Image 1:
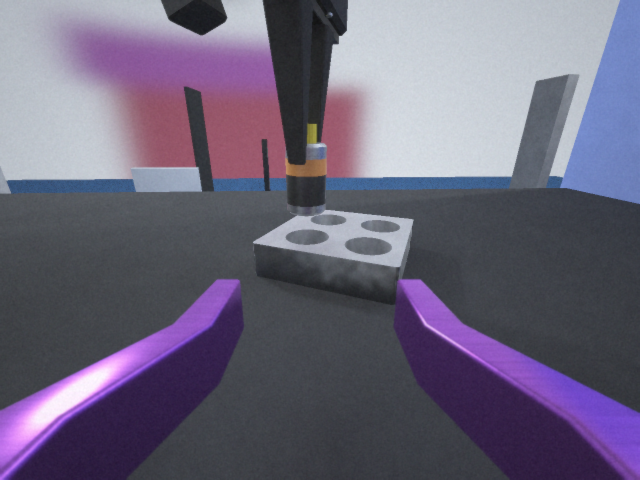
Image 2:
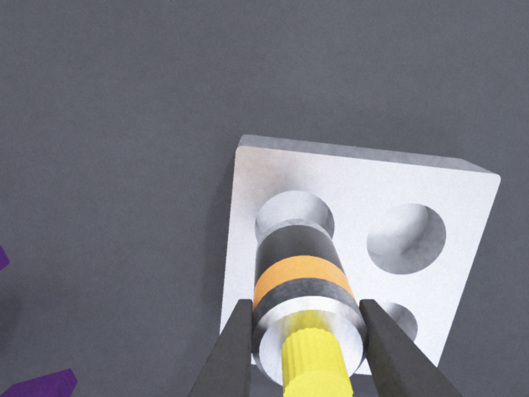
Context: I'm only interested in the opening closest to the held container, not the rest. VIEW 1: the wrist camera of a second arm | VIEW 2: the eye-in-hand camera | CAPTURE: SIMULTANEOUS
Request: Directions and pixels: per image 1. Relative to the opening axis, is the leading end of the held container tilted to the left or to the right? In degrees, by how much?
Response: 1° left
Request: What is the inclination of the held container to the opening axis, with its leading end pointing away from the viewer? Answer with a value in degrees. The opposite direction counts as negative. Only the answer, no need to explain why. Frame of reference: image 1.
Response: 0
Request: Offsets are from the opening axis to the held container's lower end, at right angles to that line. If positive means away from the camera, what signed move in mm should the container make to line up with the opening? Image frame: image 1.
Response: +1.5 mm
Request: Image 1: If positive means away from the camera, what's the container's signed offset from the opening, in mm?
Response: -1.5 mm
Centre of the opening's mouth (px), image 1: (307, 236)
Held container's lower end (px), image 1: (306, 211)
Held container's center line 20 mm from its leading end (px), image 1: (306, 184)
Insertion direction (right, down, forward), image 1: [0.00, 0.93, 0.37]
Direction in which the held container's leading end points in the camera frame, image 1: [-0.01, 0.93, 0.37]
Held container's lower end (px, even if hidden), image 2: (294, 252)
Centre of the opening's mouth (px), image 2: (294, 228)
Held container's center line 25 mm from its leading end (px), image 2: (301, 293)
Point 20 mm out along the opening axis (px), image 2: (298, 251)
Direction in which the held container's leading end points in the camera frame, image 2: [0.00, -0.33, 0.94]
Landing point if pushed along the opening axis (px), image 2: (290, 228)
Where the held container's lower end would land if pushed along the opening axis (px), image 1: (306, 237)
